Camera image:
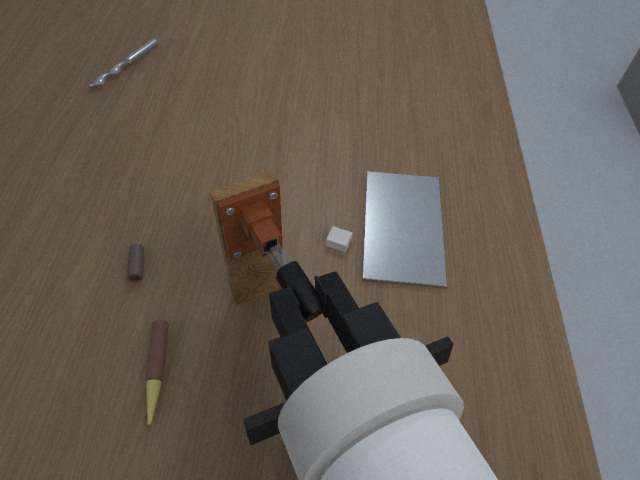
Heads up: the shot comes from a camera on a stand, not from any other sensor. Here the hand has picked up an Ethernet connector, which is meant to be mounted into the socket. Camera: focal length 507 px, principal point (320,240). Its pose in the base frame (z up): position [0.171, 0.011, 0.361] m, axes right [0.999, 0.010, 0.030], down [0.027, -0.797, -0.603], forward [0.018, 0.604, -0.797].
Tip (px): (273,250)
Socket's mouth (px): (272,246)
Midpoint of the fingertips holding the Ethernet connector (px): (302,292)
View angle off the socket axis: 56°
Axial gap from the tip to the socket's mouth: 2.7 mm
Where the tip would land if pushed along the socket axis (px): (272,247)
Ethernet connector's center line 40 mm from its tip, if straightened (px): (302,300)

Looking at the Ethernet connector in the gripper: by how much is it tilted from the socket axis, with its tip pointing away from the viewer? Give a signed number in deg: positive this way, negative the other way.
-11

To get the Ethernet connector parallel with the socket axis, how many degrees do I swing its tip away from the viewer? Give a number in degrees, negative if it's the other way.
+11

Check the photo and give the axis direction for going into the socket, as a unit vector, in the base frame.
[-0.47, 0.88, 0.00]

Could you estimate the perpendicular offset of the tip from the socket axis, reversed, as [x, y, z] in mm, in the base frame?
[0.0, 0.0, 0.8]

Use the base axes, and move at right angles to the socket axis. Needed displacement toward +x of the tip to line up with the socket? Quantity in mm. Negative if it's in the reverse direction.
0.0

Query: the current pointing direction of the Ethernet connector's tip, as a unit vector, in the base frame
[-0.54, 0.82, 0.18]

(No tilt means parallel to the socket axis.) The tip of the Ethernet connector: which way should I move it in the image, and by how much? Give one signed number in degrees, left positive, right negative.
-2°

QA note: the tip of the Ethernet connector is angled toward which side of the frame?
Left
